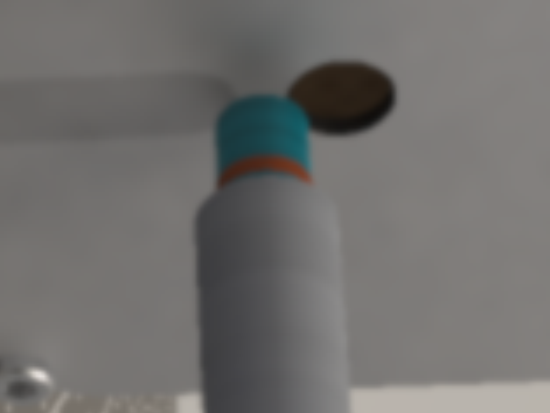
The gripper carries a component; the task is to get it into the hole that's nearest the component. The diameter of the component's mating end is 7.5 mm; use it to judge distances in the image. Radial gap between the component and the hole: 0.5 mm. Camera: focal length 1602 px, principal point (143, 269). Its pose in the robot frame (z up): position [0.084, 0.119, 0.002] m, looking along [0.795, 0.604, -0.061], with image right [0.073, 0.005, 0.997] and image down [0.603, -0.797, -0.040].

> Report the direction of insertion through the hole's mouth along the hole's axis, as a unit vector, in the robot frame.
[0.00, 1.00, 0.00]

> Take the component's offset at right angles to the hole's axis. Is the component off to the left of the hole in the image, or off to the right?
It's off to the left.

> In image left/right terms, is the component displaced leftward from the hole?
Yes

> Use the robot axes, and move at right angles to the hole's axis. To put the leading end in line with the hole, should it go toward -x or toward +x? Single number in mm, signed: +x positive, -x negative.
0.4

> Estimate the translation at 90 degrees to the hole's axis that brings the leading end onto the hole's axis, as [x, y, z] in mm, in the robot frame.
[0.4, 0.0, 6.6]

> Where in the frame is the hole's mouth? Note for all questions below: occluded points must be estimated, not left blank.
(340, 99)

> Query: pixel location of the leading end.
(260, 125)

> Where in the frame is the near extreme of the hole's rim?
(339, 62)

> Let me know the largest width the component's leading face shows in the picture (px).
93

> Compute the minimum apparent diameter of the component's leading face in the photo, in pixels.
65

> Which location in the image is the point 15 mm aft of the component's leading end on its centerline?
(268, 271)

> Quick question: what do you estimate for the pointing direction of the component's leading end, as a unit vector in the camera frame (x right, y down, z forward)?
[0.01, -0.78, 0.63]

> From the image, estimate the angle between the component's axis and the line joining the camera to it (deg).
46

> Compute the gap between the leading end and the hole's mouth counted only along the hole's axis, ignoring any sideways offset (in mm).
2.8

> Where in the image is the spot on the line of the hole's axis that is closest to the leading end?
(343, 124)
